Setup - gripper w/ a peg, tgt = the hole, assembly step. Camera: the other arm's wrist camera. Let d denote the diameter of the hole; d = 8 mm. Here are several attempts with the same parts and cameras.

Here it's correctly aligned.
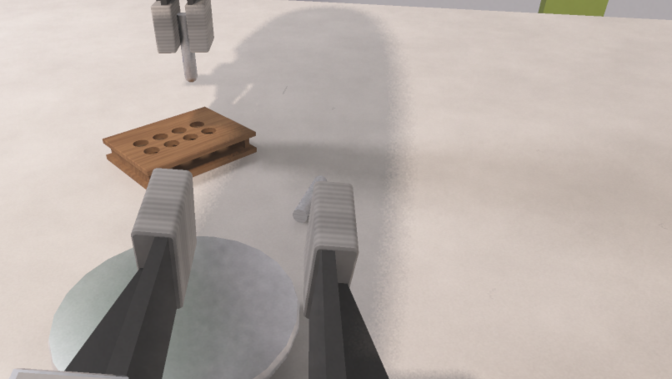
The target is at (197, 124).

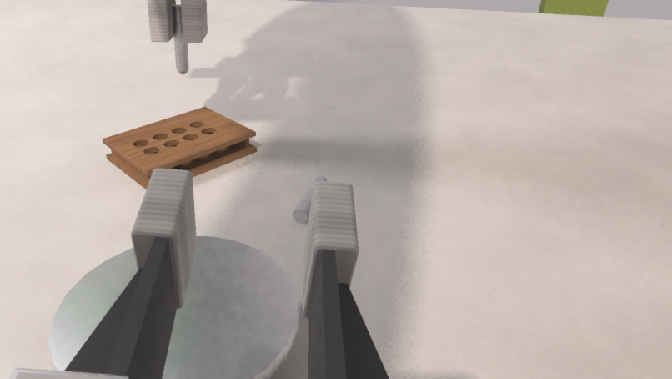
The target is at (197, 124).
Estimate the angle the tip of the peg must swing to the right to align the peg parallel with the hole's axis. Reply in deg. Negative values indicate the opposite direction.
4
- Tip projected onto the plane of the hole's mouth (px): (189, 121)
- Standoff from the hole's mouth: 26.2 mm

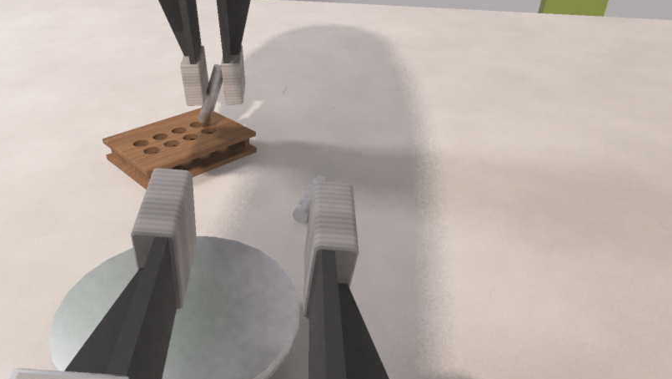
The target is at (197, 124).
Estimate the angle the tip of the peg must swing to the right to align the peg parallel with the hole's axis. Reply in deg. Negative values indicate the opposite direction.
21
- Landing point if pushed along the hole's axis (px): (202, 126)
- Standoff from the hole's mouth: 0.4 mm

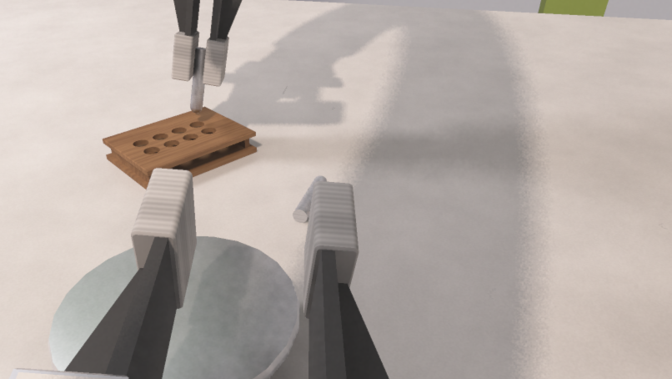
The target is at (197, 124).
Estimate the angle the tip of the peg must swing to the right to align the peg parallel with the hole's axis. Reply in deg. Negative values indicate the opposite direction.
12
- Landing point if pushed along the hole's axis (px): (197, 124)
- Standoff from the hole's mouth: 6.8 mm

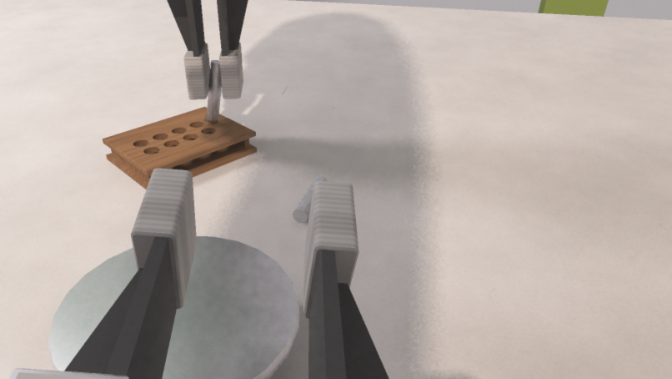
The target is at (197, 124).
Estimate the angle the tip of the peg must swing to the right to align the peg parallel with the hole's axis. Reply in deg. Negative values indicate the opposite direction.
10
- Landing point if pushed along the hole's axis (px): (212, 123)
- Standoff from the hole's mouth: 0.3 mm

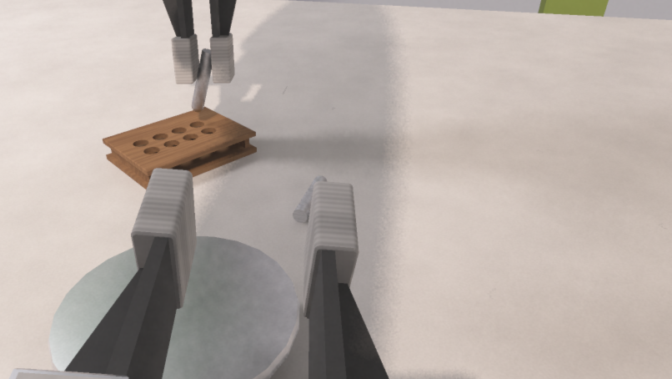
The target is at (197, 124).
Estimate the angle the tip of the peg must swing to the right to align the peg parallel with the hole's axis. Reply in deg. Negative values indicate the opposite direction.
17
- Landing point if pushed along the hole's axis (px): (197, 123)
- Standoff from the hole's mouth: 6.7 mm

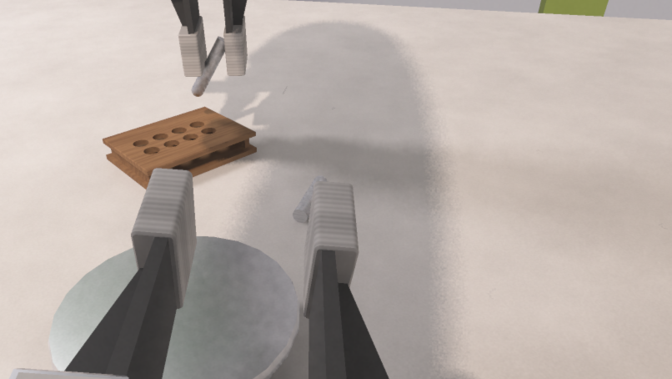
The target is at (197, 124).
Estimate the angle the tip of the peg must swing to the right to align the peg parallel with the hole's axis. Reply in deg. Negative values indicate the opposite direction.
32
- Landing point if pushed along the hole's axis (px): (198, 121)
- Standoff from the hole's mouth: 14.5 mm

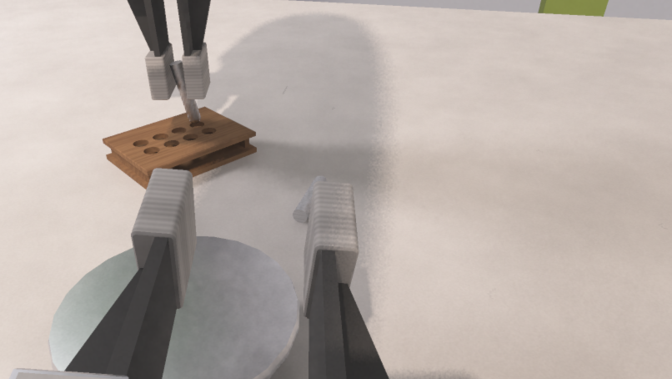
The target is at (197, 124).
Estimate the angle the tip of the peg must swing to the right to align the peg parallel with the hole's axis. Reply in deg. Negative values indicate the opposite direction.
-12
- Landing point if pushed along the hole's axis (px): (196, 125)
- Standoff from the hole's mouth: 1.6 mm
